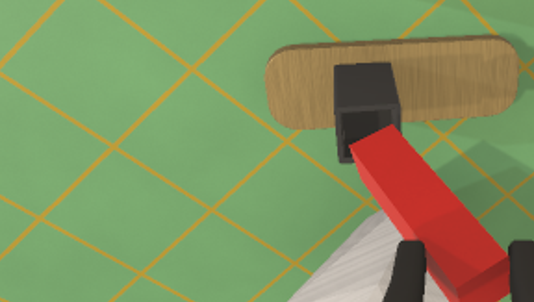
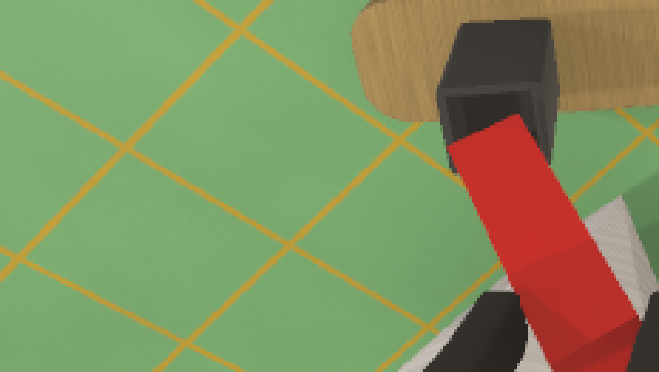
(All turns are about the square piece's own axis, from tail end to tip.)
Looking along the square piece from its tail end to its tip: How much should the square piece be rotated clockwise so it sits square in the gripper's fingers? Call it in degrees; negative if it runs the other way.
10
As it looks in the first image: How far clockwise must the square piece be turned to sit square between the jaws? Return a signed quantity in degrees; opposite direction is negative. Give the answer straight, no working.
10
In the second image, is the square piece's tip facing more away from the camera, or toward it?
away
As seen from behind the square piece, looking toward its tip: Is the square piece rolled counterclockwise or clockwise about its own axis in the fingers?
counterclockwise
